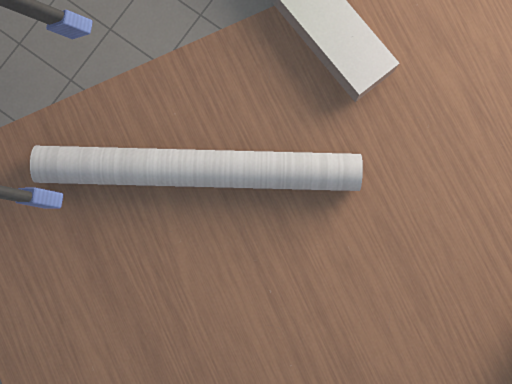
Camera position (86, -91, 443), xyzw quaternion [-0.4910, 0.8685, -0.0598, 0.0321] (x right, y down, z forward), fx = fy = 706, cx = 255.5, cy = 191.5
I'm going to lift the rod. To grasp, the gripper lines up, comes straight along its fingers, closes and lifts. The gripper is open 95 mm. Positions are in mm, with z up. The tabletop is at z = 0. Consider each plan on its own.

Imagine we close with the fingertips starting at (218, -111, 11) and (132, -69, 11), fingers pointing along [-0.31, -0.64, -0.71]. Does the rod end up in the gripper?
Yes.

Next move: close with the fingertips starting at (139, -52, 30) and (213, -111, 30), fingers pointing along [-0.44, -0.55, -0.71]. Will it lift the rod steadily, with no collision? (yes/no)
no

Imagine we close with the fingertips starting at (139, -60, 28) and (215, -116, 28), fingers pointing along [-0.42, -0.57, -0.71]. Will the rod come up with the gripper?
No.

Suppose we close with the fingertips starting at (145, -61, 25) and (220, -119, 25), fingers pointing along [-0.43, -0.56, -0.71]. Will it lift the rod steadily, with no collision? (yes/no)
no

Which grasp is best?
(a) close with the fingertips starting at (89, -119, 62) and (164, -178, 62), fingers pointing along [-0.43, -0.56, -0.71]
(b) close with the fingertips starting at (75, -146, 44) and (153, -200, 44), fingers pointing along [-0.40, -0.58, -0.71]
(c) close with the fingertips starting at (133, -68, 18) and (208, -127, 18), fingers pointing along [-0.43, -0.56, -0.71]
(c)
